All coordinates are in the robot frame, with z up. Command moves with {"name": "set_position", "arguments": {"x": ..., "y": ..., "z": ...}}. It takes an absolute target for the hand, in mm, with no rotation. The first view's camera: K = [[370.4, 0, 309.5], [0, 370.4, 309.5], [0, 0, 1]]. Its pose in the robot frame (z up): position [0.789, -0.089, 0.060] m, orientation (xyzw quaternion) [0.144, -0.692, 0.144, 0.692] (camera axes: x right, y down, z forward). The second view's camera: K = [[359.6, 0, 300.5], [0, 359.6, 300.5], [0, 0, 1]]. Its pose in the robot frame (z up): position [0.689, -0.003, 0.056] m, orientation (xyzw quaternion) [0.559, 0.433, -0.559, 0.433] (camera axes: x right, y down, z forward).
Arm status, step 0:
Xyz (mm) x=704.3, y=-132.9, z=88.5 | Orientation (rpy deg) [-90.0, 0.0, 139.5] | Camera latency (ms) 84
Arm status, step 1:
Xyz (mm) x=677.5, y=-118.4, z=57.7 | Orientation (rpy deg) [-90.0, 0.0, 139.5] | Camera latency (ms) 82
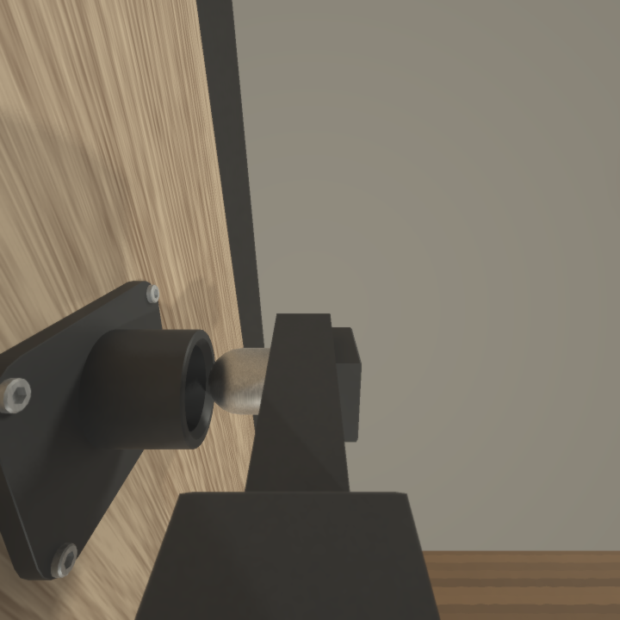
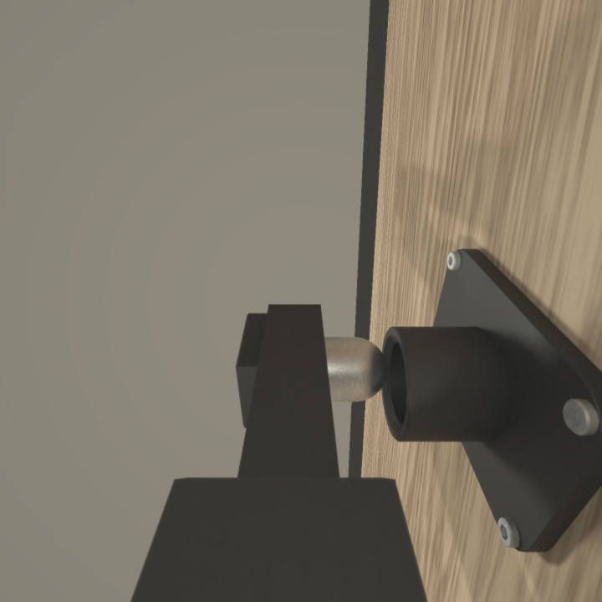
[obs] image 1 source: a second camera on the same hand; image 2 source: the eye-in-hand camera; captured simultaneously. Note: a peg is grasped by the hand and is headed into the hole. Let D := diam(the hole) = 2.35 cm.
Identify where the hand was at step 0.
x=704.3, y=-132.9, z=88.5
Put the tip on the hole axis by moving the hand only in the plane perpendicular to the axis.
{"name": "set_position", "arguments": {"x": 681.5, "y": -115.6, "z": 57.7}}
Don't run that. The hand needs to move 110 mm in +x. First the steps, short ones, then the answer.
Now at x=677.5, y=-118.4, z=57.7
Move by x=110.0, y=0.0, z=0.0
x: 677.5 + 110.0 = 787.5
y: -118.4 + 0.0 = -118.4
z: 57.7 + 0.0 = 57.7
=> {"name": "set_position", "arguments": {"x": 787.5, "y": -118.4, "z": 57.7}}
